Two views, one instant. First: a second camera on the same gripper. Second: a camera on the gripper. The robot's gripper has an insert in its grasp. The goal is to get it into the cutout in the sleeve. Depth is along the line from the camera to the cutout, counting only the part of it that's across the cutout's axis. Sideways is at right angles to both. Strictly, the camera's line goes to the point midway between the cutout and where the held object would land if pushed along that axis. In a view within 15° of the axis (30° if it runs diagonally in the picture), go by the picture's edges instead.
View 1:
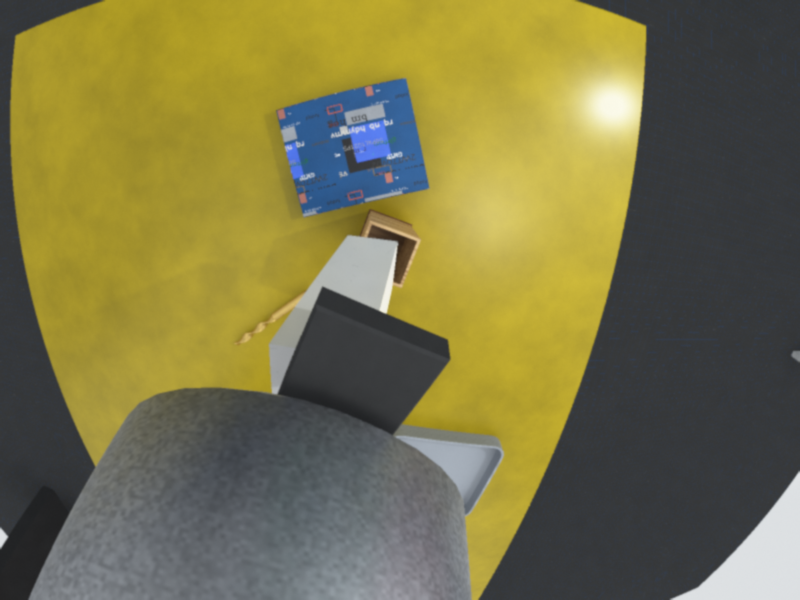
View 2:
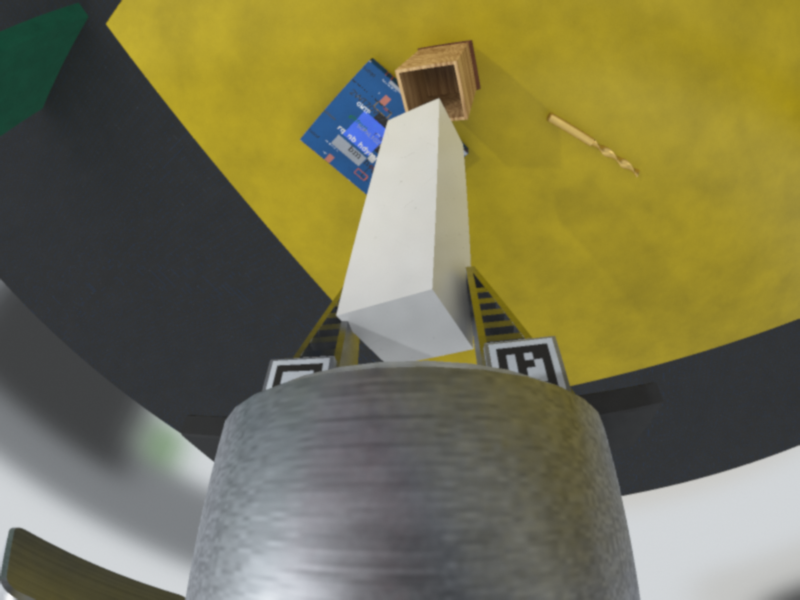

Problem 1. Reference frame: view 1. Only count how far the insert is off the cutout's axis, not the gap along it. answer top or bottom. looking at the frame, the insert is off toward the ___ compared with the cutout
top
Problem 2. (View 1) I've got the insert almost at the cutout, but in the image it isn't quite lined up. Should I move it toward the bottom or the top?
bottom
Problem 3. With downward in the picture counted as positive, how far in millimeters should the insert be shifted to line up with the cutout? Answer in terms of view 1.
+3.2 mm
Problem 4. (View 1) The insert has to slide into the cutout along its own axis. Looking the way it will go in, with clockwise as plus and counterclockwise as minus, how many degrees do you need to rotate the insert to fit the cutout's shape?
+14°
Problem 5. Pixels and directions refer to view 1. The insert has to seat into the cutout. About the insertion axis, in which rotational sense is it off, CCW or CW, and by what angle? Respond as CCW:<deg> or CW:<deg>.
CCW:14
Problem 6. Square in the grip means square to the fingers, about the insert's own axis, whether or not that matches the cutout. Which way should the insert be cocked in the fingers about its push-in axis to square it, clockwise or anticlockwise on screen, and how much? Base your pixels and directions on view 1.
clockwise, 20°
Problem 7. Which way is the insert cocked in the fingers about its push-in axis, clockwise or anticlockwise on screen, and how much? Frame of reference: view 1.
anticlockwise, 20°
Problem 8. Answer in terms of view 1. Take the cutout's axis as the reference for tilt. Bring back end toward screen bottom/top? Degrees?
Toward screen top, 5°
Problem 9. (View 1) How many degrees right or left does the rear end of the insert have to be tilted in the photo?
8° right.
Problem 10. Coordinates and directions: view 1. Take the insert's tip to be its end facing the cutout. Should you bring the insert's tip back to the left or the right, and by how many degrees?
The left, 8°
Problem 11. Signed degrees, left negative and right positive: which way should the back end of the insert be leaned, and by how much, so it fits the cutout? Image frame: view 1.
+8°
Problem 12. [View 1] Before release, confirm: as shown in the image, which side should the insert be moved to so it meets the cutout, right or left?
Right
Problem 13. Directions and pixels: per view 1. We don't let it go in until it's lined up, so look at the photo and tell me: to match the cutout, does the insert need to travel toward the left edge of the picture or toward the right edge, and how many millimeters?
Toward the right edge, 10.2 mm
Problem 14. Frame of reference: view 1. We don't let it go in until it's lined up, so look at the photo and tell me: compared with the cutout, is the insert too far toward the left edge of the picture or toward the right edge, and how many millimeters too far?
Toward the left edge, 10.2 mm
